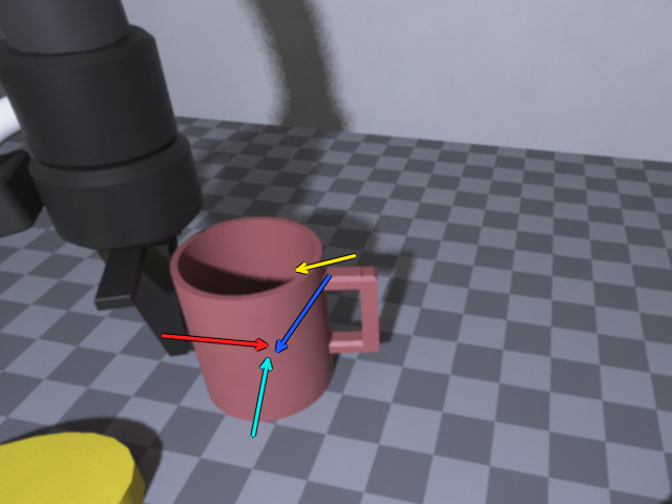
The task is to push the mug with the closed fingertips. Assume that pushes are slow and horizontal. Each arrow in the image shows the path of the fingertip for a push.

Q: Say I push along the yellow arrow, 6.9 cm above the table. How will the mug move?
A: It slides along with almost no turn.
